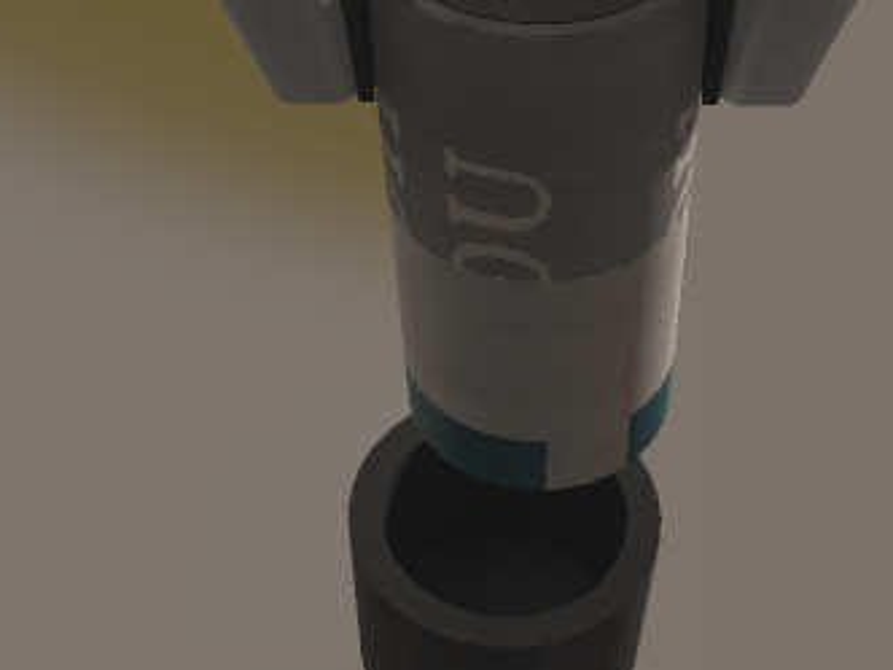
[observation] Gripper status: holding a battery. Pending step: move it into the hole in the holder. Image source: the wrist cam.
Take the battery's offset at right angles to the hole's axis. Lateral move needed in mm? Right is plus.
-2.7 mm
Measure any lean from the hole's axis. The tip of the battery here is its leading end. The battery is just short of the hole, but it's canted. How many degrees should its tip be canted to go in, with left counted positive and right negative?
+3°
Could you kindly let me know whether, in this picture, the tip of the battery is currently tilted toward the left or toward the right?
The tip is tilted toward the right.
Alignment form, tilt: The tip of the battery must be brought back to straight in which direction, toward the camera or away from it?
The tip must be brought back 2° away from the camera.
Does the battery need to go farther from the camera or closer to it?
Closer to the camera, by 1.0 mm.
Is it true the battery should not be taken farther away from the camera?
Yes
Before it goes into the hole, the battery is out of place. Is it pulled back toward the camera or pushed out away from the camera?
Pushed out
